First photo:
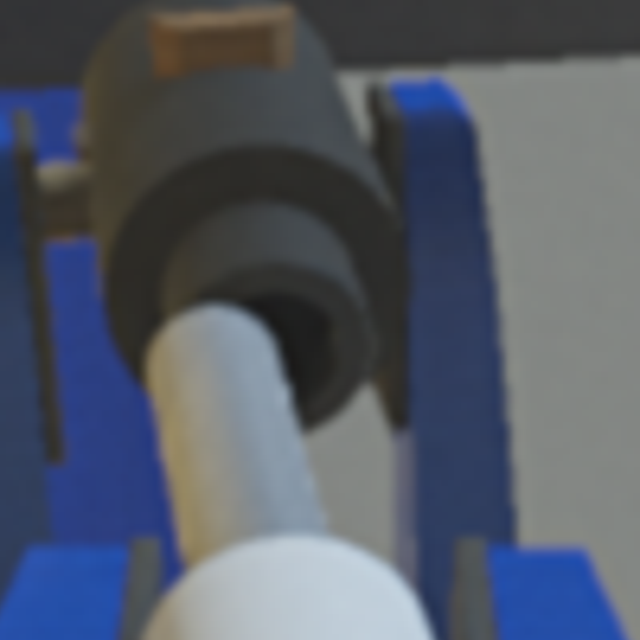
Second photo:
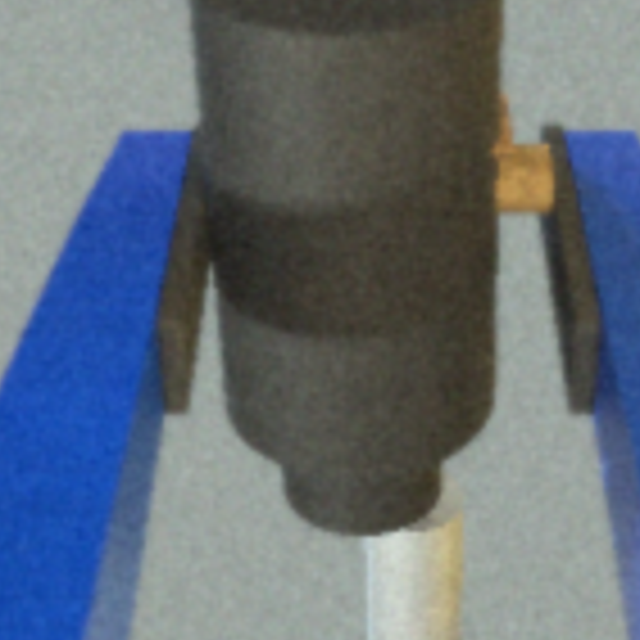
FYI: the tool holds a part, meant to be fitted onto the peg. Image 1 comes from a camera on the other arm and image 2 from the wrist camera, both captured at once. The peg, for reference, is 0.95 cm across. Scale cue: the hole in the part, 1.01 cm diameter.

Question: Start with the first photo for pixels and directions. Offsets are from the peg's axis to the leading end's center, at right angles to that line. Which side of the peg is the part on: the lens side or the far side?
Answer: the far side
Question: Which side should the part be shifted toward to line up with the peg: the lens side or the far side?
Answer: the lens side
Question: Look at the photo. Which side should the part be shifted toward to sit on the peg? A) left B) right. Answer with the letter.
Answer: A
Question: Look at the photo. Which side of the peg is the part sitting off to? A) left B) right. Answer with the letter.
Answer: B
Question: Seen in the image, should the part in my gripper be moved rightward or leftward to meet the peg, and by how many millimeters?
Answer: Leftward, 4.8 mm
